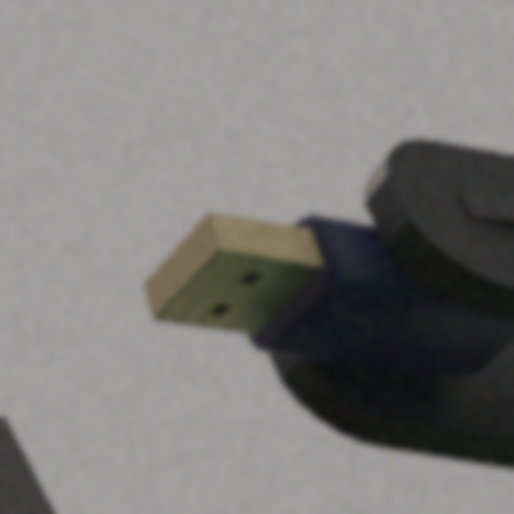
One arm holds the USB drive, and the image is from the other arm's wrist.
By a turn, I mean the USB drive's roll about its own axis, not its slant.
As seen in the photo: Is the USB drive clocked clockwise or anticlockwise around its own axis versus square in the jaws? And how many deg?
clockwise, 8°
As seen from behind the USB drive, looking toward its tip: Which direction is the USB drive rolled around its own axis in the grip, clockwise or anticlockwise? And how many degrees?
anticlockwise, 8°
